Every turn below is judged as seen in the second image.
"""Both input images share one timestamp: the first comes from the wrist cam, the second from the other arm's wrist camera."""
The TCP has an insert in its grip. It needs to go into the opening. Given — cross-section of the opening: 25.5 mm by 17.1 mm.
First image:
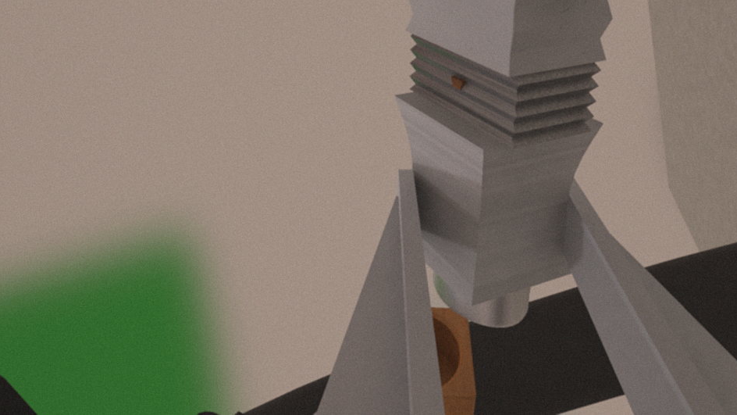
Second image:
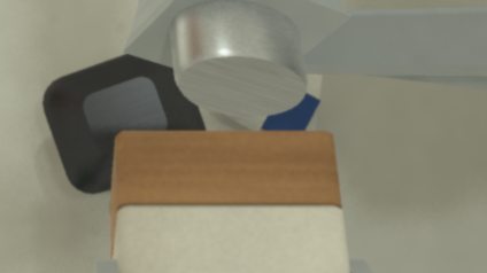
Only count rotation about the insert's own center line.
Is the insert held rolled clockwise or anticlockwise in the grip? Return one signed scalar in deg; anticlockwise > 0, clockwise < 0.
-26.8

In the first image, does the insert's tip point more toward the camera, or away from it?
Away
